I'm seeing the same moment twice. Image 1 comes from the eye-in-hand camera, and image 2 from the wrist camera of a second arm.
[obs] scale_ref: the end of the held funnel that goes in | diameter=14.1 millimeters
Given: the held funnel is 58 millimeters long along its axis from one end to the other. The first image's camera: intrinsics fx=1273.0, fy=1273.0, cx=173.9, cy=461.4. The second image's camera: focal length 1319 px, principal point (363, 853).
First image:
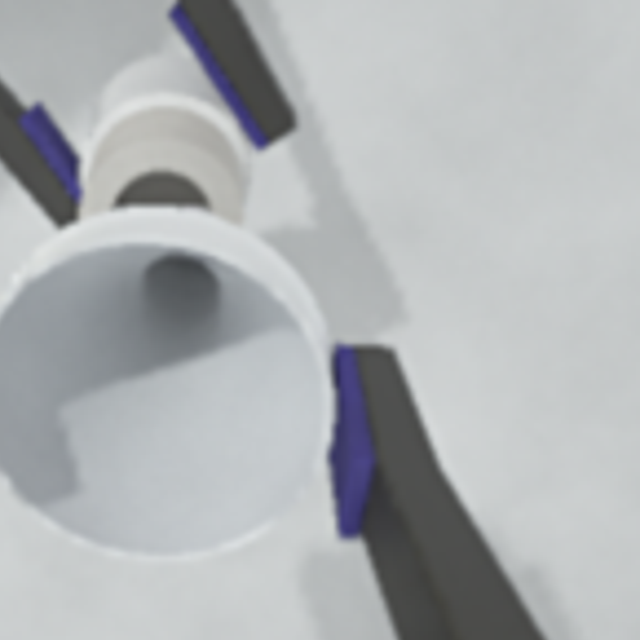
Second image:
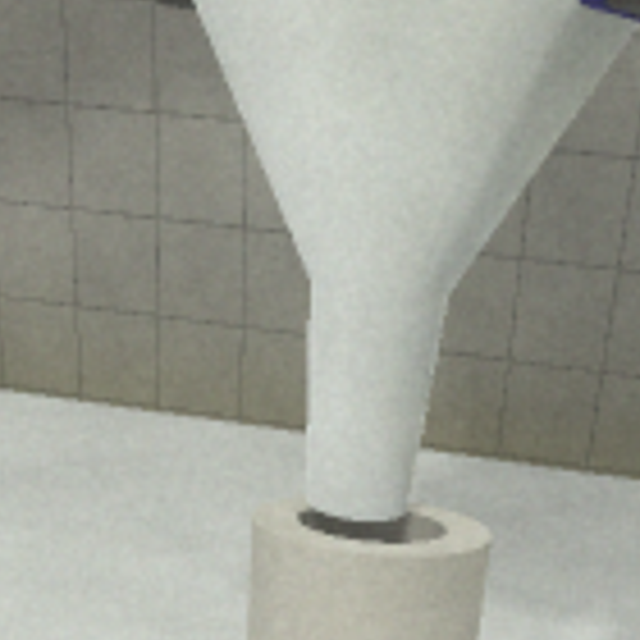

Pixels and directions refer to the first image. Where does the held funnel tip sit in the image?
(192, 241)
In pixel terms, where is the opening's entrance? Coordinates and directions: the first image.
(162, 219)
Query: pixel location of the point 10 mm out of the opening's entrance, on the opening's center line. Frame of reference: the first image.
(159, 244)
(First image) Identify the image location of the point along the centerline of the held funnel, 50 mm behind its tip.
(157, 379)
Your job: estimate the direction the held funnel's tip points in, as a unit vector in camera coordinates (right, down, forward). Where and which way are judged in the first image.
[0.10, -0.49, 0.87]
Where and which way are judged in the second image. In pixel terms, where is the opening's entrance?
(372, 523)
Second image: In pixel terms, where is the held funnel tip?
(356, 504)
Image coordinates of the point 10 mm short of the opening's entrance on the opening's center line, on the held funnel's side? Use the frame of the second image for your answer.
(381, 427)
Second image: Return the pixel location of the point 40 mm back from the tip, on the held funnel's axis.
(400, 89)
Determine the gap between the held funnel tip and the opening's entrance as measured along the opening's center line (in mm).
1 mm
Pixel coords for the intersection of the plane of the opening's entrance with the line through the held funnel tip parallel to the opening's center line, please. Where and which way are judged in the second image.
(356, 509)
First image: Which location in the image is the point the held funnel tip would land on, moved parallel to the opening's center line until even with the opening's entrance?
(192, 240)
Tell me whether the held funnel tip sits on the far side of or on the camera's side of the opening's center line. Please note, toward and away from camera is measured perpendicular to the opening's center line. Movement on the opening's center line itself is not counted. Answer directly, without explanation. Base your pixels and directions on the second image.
Far side
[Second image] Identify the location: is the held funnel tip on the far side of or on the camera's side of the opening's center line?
Far side
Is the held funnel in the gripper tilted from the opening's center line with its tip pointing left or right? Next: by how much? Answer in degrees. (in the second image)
Left, 1°
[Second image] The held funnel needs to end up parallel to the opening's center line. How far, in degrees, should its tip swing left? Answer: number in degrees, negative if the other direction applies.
-1
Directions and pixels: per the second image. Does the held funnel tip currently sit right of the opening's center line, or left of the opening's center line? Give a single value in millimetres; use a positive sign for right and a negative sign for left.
-2
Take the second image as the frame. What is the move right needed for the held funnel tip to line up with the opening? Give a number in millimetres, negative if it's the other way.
2
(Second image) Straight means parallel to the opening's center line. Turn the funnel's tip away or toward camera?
toward
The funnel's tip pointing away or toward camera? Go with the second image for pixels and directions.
away
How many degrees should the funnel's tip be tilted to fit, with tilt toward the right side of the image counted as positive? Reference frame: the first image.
-4°
